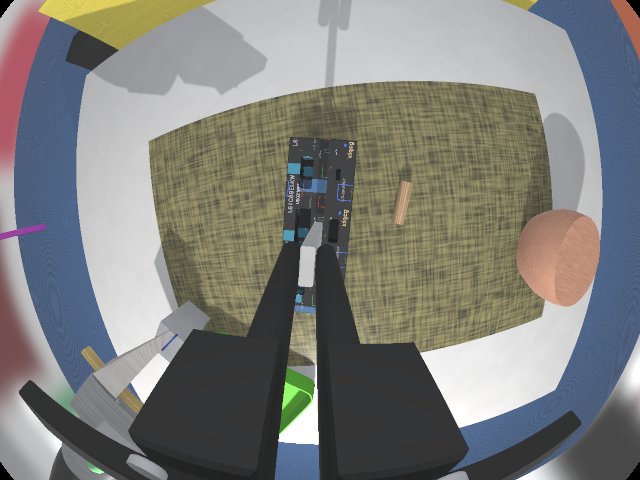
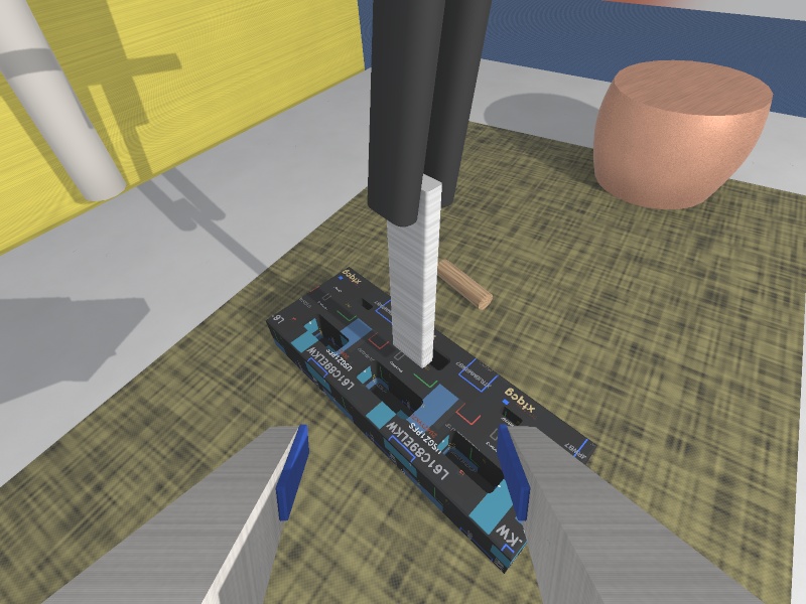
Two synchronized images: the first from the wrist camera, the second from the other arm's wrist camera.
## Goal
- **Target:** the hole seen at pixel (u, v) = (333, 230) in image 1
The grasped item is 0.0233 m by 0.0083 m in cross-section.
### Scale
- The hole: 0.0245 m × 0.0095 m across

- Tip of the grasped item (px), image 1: [317, 233]
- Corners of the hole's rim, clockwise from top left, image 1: [329, 218], [339, 219], [337, 242], [327, 242]
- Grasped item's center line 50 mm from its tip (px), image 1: [313, 245]
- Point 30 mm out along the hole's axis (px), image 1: [332, 235]
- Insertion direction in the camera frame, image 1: [0.08, -0.18, 0.98]
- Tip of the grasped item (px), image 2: [412, 351]
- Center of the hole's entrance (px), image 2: [429, 353]
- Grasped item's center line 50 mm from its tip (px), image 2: [412, 285]
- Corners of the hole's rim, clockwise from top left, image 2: [408, 346], [419, 337], [450, 360], [439, 370]
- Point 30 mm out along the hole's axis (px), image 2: [428, 320]
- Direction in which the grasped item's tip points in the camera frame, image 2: [0.02, 0.70, 0.72]
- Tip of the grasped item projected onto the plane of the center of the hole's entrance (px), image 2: [413, 370]
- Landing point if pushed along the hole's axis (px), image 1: [319, 231]
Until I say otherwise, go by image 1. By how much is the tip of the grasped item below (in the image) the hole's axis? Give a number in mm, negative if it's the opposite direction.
+1
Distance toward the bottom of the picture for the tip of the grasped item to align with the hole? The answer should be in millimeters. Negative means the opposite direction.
-1
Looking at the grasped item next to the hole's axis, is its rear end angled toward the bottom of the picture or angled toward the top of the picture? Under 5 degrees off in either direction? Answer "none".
none
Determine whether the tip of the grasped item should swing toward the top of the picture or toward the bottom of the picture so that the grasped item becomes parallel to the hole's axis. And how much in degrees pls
Down, 1 degree
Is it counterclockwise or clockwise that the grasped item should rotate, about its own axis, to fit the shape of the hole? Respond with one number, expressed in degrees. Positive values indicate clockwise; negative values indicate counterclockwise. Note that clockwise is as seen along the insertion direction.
0
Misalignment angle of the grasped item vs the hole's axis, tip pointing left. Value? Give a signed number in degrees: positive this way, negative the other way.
+2
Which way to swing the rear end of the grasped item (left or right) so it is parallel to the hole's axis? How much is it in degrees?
Left, 2 degrees
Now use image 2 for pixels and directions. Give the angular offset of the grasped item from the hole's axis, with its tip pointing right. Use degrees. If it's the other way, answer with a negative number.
-2
